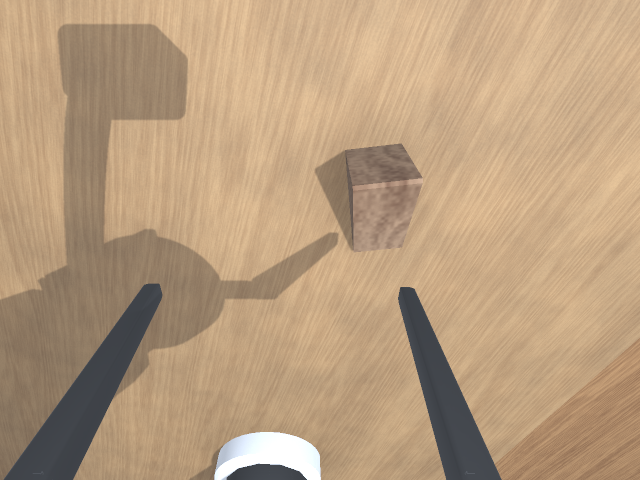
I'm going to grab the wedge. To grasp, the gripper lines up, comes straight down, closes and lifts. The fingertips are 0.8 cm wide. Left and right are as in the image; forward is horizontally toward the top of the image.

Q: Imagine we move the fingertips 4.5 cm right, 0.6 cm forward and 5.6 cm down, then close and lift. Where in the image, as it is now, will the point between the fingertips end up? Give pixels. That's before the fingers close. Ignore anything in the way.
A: (382, 204)

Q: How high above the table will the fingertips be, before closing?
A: 0.9 cm

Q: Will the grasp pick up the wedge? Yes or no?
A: Yes
